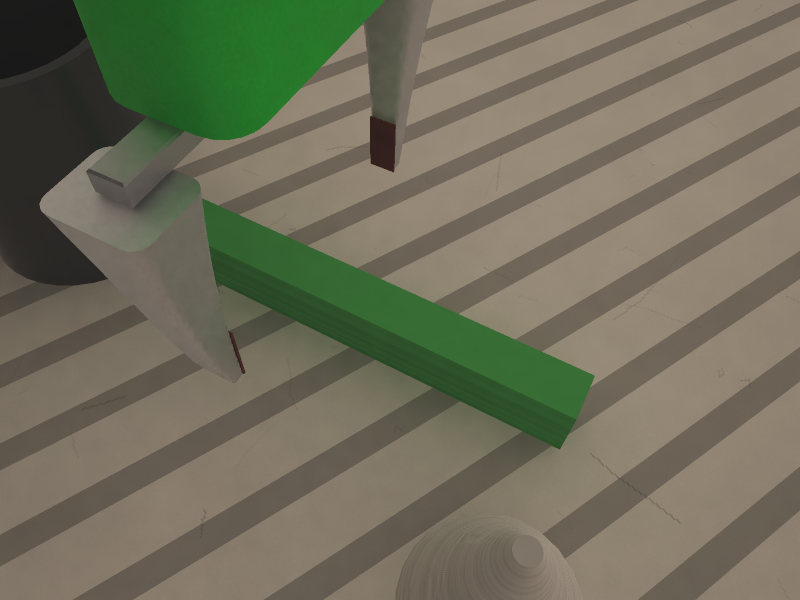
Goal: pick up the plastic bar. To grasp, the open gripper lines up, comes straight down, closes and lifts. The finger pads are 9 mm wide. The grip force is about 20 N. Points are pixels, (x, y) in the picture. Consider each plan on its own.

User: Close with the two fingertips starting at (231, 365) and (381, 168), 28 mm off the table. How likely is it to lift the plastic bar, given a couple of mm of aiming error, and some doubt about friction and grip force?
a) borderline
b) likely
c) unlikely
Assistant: c

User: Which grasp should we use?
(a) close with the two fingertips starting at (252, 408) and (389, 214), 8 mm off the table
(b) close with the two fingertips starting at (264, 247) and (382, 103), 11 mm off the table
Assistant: (a)

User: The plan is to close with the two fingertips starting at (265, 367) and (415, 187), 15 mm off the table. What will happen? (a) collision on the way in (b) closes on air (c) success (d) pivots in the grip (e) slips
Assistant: c

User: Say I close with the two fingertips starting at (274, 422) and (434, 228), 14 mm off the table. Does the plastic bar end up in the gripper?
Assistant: Yes.

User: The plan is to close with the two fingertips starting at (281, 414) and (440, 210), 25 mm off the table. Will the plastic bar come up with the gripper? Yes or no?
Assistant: No

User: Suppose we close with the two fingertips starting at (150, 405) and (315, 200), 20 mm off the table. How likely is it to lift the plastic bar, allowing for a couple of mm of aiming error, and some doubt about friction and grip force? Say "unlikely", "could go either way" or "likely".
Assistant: could go either way
